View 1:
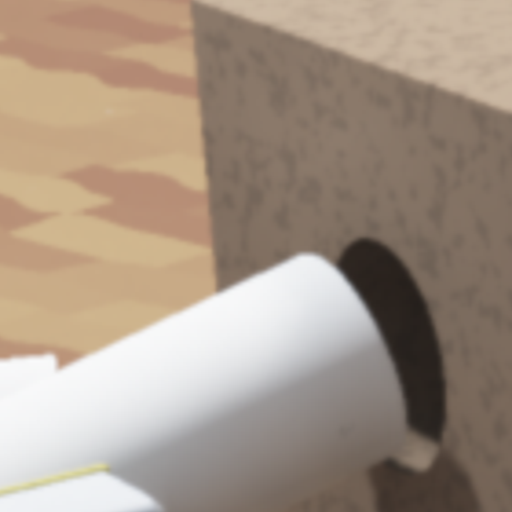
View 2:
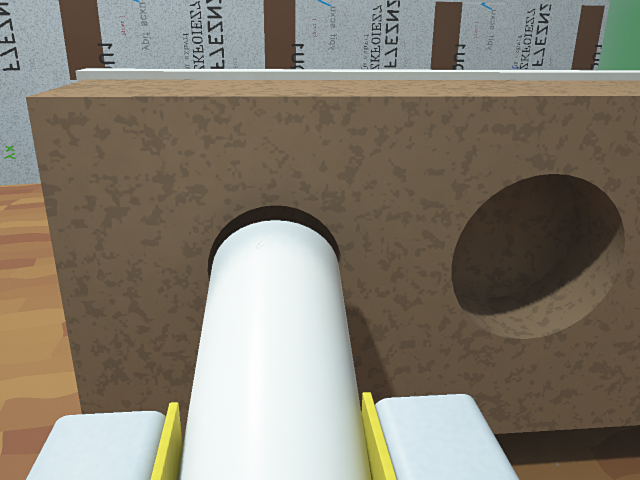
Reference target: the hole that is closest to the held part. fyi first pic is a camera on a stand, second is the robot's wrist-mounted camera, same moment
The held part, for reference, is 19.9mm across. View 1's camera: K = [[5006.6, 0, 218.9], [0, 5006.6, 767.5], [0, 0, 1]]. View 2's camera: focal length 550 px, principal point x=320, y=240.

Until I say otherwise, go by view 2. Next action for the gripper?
Swing the held part's tail end 2° right and 13° toward the camera, pivoting on its tip. Move the held part 1 mm away from the camera. Then slide it straight in.
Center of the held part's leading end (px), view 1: x=348, y=355
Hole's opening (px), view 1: x=386, y=356
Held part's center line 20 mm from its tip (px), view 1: x=159, y=447
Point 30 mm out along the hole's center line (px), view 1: x=91, y=426
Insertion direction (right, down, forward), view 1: [0.89, -0.24, 0.39]
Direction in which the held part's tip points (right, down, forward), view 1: [0.86, -0.44, 0.28]
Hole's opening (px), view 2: x=275, y=269
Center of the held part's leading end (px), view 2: x=275, y=273
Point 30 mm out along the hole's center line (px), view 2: x=281, y=376
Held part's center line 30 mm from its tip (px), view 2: x=275, y=436
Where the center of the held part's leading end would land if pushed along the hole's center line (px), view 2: x=275, y=264
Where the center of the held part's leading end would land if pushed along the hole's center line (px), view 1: x=385, y=347
